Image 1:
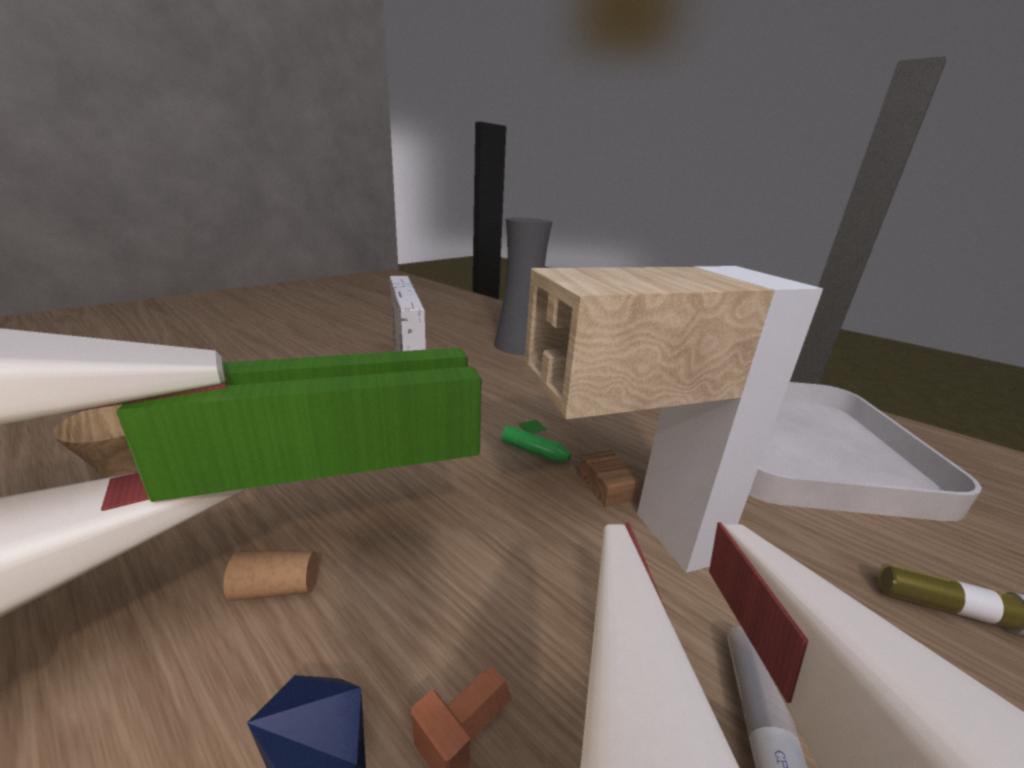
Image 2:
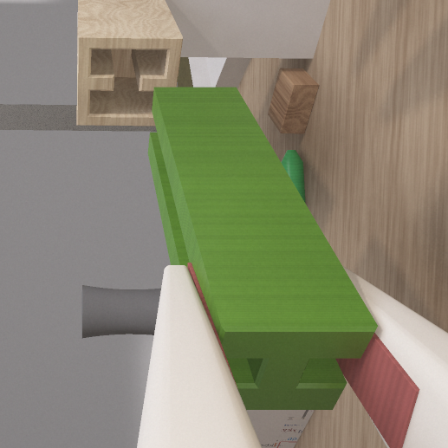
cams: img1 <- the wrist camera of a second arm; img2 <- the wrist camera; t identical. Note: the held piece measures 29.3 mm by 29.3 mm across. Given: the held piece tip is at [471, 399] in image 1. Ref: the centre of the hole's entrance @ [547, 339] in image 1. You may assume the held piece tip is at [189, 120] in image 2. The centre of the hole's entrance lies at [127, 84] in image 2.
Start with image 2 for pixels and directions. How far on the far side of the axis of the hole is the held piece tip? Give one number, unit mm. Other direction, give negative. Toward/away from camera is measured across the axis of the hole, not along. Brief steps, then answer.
Image 2: tip at [189, 120], hole at [127, 84]
Image 1: tip at [471, 399], hole at [547, 339]
Let g be the gap along the axis, d the offset away from image 2's camera, and s the offset to the right in image 2
s ≈ 20.0 mm
In image 2 it looks 17.6 mm out along the axis: 0.47 g + 0.88 d - 0.09 s = 17.6
In image 1 it looks 28.7 mm out along the axis: 0.92 g + 0.39 d + 0.01 s = 28.7
Solving: g = 28.0 mm, d = 7.1 mm
Answer: 7.1

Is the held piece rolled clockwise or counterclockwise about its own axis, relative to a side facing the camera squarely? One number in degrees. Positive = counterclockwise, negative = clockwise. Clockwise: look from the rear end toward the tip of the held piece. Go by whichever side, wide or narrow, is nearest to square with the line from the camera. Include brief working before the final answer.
Across its tip, its midline runs from [152, 120] to [226, 120]
Square to the camera, that would run from [154, 132] to [226, 107]
So it's rolled about 24° clockwise
Answer: -24

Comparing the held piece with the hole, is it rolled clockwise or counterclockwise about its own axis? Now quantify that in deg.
1° counterclockwise
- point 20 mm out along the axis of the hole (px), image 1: [494, 342]
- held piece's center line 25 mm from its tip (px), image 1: [400, 406]
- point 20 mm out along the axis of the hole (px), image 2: [131, 108]
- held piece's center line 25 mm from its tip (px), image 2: [204, 160]
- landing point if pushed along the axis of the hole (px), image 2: [176, 85]
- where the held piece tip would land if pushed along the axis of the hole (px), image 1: [542, 391]
